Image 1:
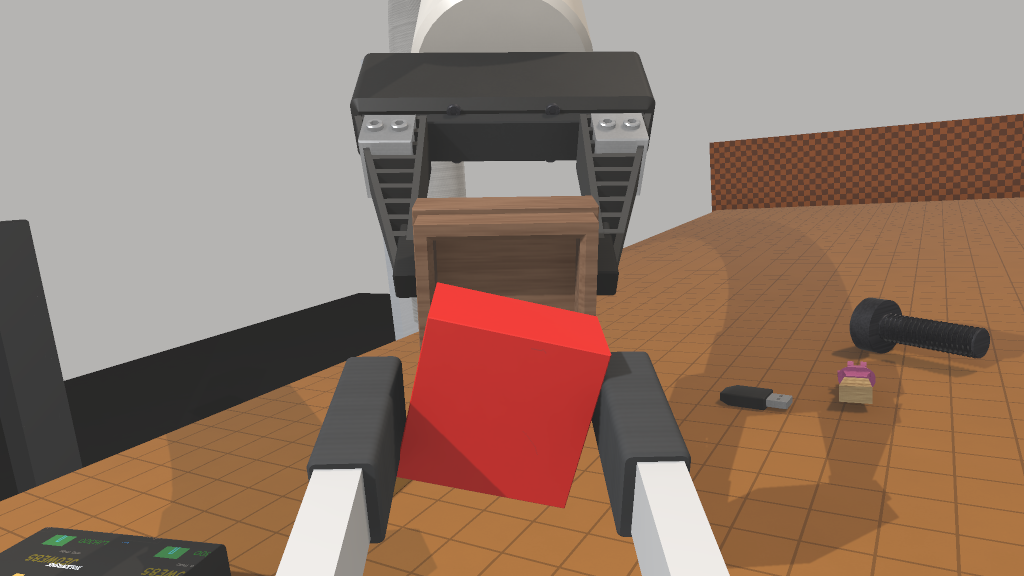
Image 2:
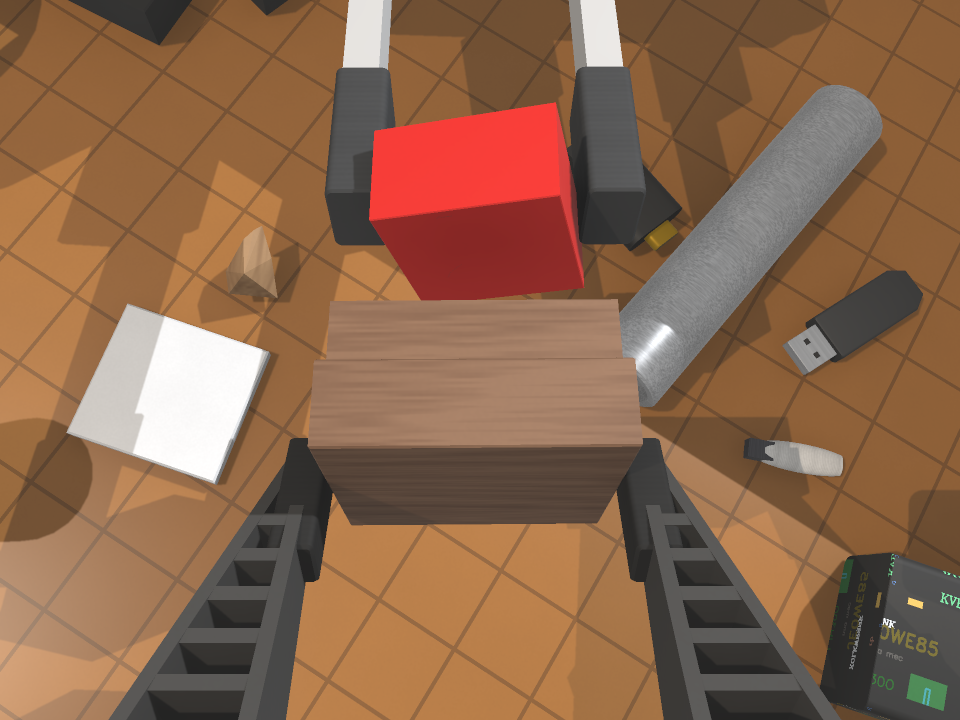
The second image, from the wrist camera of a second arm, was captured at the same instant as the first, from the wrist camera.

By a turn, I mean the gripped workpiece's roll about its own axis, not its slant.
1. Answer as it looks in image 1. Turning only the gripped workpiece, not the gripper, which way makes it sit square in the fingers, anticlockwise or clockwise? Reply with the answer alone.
anticlockwise
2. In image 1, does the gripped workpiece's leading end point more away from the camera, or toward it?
away
